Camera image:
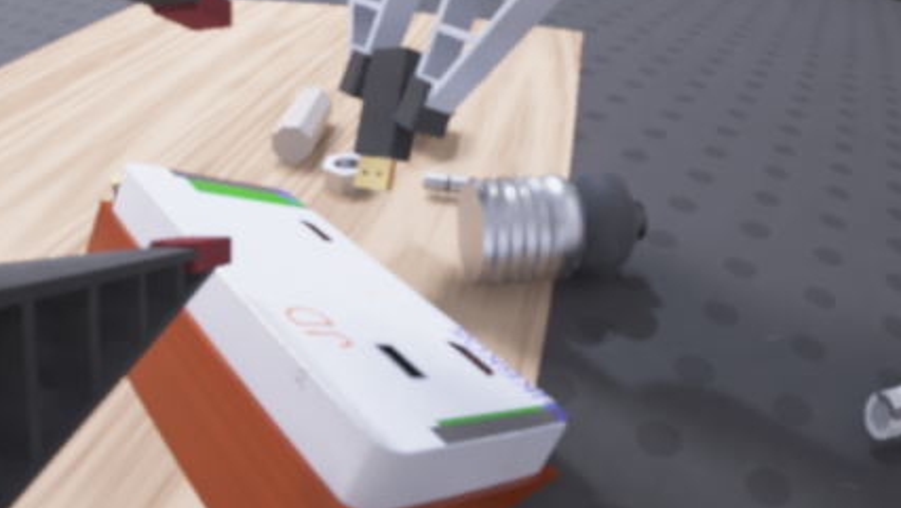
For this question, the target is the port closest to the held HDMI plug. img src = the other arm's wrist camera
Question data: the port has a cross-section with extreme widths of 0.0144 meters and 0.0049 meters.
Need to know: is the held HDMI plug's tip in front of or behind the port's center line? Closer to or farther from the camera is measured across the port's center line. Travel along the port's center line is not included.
behind
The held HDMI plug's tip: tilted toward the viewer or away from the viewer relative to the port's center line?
toward
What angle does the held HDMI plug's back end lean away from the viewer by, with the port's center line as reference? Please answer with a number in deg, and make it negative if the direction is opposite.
14
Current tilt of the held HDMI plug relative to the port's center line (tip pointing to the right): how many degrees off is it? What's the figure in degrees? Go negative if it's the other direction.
11
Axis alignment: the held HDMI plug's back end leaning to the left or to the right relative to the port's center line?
left
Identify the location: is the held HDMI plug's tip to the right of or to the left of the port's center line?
right
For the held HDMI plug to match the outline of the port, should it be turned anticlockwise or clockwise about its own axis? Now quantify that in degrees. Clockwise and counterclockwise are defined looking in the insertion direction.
anticlockwise, 3°
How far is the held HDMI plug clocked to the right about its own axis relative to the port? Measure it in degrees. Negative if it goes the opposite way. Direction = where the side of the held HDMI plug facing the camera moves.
-3
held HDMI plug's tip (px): [375, 189]
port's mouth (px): [317, 231]
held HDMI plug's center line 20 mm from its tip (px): [387, 121]
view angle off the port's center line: 74°
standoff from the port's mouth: 17 mm
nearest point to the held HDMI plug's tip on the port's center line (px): [337, 177]
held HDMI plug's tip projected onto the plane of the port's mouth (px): [353, 241]
